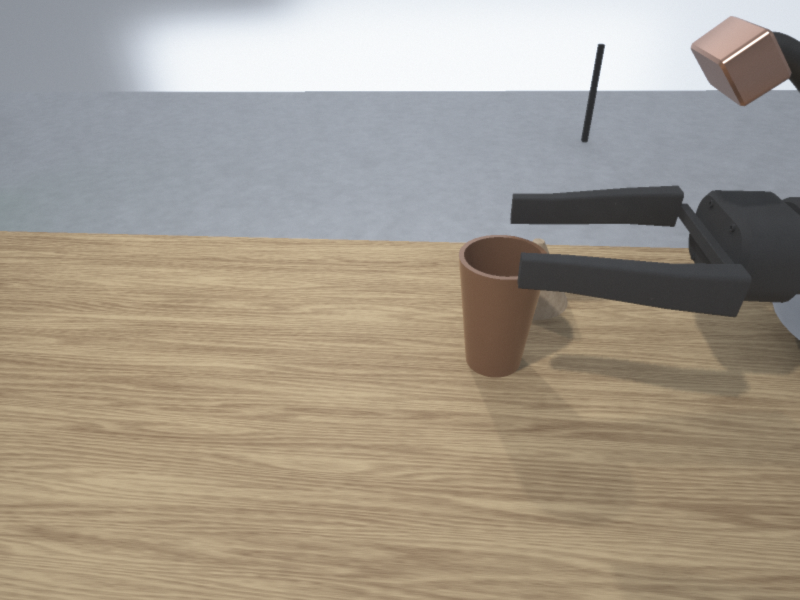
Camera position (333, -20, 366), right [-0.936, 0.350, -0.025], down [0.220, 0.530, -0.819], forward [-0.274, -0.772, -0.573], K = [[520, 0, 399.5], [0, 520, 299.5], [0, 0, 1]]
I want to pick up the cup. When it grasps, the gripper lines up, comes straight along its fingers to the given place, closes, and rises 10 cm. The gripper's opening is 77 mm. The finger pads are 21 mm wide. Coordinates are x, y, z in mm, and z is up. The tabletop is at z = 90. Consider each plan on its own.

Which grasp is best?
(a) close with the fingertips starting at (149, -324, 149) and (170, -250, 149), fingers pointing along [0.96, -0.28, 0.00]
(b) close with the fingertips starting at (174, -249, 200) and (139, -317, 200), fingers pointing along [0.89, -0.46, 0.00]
(a)

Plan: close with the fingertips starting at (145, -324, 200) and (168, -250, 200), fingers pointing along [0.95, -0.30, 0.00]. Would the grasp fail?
Yes.

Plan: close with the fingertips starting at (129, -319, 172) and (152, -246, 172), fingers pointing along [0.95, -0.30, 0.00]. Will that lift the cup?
No
